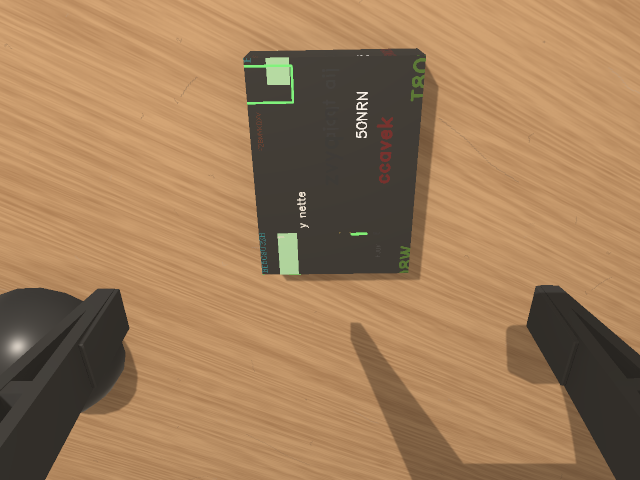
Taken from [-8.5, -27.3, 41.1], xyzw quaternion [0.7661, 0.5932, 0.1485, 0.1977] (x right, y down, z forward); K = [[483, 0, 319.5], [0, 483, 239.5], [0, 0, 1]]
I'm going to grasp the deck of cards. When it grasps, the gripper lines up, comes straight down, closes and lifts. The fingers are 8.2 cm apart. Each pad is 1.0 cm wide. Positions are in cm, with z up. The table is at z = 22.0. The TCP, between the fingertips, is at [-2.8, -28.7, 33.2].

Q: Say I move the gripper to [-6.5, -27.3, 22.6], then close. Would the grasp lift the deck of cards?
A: No.
